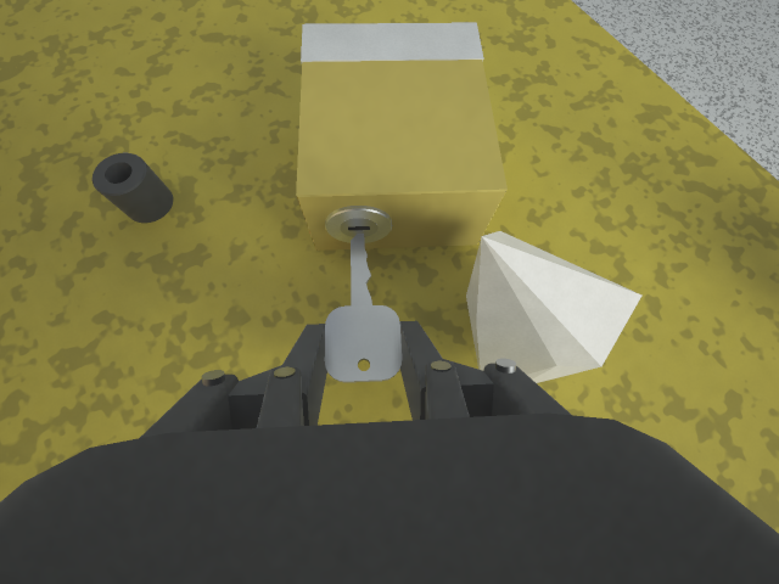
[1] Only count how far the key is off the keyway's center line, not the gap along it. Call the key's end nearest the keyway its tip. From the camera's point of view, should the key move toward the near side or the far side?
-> Toward the near side.

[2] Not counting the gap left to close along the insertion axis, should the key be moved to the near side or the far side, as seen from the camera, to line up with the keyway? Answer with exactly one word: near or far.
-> near
